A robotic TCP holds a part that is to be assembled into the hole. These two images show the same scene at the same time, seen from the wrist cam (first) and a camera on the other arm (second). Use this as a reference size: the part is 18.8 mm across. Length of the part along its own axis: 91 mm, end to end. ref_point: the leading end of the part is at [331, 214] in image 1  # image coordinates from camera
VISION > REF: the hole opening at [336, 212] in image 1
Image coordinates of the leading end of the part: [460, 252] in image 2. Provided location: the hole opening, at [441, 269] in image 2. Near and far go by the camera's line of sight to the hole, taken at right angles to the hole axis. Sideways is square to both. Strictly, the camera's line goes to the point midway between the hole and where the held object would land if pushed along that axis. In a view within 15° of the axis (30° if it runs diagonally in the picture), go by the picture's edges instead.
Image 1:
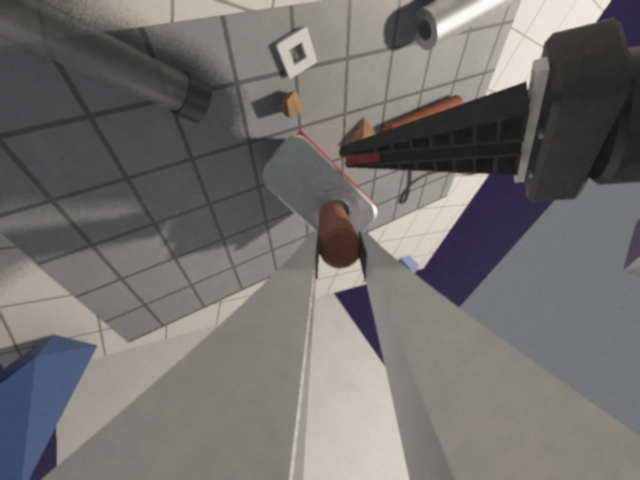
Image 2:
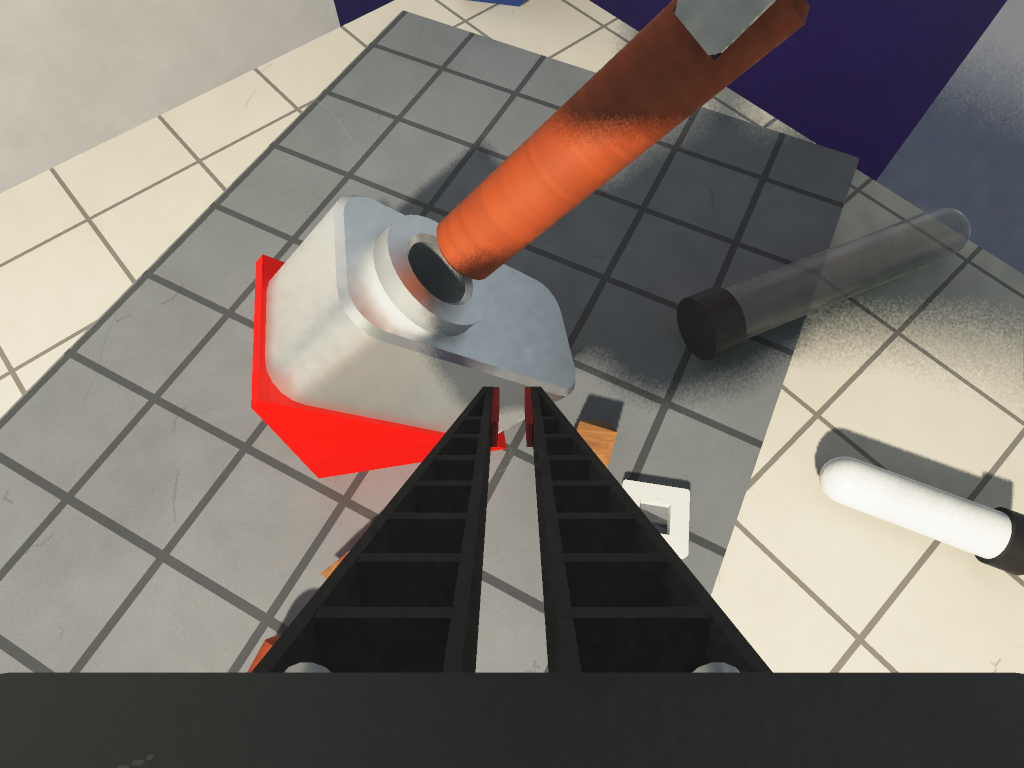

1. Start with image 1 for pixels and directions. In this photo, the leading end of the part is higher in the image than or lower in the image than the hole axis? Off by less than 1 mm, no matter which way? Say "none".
none

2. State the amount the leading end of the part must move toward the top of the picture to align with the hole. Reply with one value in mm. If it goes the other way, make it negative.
0

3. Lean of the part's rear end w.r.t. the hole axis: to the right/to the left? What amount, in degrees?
right, 2 degrees

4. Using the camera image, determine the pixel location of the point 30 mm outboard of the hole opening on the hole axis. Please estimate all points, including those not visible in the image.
[338, 220]

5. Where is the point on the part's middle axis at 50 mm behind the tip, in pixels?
[335, 229]

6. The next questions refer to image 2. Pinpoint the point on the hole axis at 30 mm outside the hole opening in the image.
[520, 200]

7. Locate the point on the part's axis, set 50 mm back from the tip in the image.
[605, 126]

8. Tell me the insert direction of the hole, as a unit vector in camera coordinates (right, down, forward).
[-0.69, 0.43, 0.58]

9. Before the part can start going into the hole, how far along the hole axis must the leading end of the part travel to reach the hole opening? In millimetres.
5 mm

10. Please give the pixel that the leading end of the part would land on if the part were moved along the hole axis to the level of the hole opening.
[447, 263]

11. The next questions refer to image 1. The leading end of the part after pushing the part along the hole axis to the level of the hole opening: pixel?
[331, 213]
